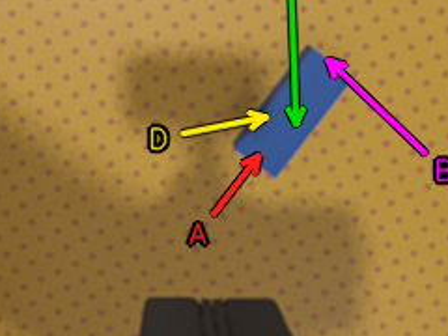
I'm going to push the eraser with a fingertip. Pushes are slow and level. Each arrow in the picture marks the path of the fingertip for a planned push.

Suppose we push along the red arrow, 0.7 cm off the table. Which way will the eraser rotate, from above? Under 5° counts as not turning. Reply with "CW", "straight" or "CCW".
straight
